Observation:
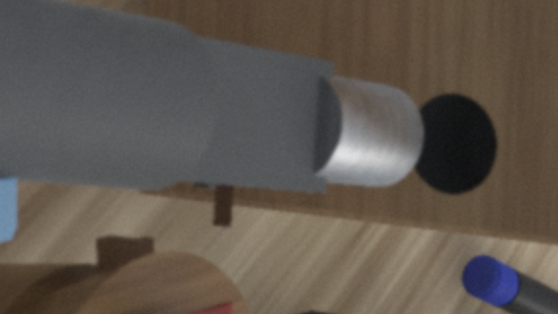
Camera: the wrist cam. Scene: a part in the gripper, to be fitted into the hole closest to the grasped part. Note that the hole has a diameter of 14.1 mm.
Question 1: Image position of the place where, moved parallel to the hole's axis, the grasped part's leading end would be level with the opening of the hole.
(420, 134)
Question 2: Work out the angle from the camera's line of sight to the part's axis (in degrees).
34.9
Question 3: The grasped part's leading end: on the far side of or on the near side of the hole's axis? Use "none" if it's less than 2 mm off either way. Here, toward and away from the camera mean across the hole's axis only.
far side
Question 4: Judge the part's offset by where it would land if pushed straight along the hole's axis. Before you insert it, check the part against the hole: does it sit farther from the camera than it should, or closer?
Farther
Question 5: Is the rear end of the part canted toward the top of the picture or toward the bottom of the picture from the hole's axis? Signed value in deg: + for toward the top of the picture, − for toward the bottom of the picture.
6.2
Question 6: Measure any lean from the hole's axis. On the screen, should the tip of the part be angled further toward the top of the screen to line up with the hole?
Yes
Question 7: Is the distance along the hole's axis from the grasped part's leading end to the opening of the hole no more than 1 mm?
no
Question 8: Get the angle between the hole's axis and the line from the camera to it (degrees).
30.7
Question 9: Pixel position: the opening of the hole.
(451, 143)
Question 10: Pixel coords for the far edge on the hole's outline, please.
(408, 146)
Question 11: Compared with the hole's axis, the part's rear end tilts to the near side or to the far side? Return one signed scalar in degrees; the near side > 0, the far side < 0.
-1.2
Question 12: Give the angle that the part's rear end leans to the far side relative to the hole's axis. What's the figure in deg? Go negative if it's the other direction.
1.2
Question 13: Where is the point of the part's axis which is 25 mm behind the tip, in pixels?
(265, 120)
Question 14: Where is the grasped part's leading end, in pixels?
(382, 136)
